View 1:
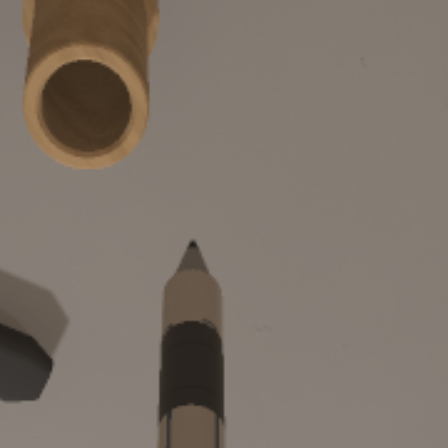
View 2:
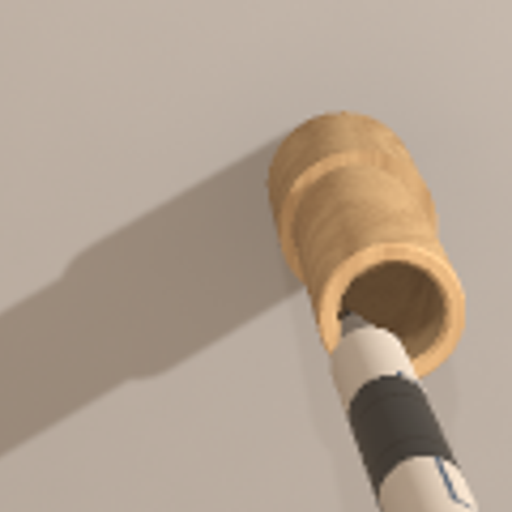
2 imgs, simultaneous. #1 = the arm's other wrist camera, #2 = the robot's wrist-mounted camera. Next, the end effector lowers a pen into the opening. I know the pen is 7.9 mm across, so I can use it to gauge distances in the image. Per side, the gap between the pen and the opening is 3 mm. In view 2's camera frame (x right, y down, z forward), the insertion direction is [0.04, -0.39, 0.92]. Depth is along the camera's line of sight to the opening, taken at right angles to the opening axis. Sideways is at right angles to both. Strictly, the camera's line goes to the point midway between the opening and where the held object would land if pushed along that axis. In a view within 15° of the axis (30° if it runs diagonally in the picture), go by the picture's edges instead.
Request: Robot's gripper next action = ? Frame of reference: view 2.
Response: Shift the pen 4.9 mm to the right and 15.3 mm away from the viewer. Then guide it straight in.
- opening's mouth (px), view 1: (86, 108)
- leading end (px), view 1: (192, 242)
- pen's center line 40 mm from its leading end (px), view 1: (191, 401)
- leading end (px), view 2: (347, 312)
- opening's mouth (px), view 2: (392, 316)
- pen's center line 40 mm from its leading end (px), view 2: (409, 464)
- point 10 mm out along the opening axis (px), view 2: (402, 343)
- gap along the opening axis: 33.9 mm
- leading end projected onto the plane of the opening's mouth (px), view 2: (317, 221)
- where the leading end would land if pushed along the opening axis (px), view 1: (186, 140)
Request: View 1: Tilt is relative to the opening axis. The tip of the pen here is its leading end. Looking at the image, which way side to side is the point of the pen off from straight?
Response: Right
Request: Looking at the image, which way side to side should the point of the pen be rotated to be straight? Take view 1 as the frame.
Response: Left
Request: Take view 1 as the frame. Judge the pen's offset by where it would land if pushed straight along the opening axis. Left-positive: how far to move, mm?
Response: 15.3 mm
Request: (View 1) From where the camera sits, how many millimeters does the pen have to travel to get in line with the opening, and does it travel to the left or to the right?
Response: 15.3 mm, to the left
